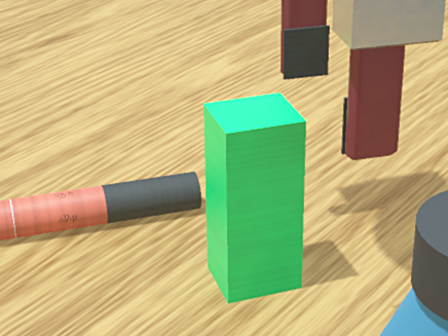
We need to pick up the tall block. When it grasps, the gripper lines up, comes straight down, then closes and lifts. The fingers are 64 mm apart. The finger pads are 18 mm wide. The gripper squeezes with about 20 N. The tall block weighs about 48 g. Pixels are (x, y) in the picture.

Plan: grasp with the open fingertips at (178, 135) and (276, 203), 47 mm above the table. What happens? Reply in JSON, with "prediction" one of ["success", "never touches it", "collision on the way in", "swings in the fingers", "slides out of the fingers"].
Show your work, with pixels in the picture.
Way in: clear.
The fingers overlap it by 23 mm from their tips.
Width at the pads: 30 mm
Once gripped, the pads press on it head-on.
Weight: about 48 g
Center of mass: (253, 198), 9 mm horizontally from the middle of where it's gripped
The pads can hold that.
Answer: {"prediction": "success"}
